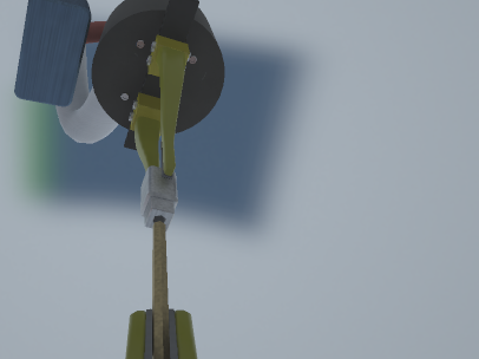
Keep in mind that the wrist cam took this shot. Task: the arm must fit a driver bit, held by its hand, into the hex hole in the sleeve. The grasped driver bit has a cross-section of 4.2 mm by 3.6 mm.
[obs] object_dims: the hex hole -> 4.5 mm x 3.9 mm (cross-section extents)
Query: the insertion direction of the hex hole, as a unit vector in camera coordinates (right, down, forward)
[0.00, -0.52, 0.85]
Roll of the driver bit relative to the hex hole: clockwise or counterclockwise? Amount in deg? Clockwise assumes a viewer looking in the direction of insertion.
Can't tell exactly from this view: somewhere between 1 degree clockwise and 28 degrees counterclockwise. A closer look or another angle would help.
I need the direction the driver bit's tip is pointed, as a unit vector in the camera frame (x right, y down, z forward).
[0.00, -0.52, 0.86]
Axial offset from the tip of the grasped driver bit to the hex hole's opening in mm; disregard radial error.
10 mm
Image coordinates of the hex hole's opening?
(159, 220)
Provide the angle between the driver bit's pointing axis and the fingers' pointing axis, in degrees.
20
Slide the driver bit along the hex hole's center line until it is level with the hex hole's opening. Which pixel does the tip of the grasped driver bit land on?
(158, 204)
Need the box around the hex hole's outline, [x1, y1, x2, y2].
[153, 215, 165, 225]
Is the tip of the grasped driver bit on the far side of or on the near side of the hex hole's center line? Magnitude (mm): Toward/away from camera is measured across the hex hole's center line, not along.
7 mm to the near side
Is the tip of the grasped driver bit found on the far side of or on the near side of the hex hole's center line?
Near side
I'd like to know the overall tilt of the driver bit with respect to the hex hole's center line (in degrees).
0
